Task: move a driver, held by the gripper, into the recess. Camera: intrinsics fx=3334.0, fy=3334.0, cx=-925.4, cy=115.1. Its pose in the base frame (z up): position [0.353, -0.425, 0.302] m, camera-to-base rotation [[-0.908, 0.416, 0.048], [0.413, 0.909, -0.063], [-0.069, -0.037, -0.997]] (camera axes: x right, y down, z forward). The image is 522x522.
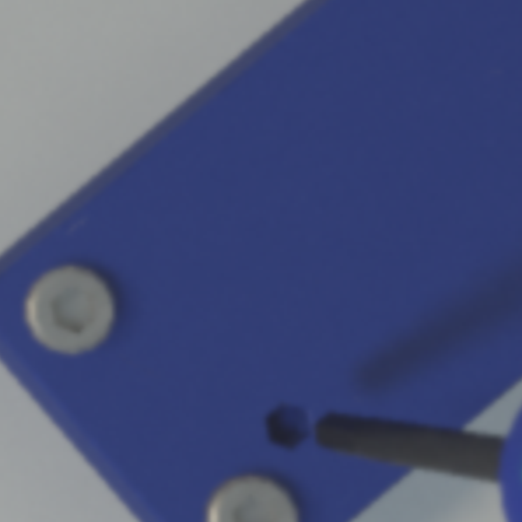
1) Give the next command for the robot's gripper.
It's lined up and straight, so push it straight in.

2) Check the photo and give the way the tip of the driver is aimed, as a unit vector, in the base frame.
[0.00, 0.01, -1.00]

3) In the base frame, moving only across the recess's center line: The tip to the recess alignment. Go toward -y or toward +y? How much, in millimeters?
+y, 0.1 mm

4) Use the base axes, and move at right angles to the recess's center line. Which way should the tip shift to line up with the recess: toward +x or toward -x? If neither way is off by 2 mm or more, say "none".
none
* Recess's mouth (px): (289, 425)
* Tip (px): (332, 431)
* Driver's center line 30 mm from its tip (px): (467, 454)
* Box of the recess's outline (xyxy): [267, 403, 311, 448]
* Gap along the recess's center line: 10.5 mm
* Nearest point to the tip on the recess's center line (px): (330, 433)
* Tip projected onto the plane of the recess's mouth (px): (291, 424)
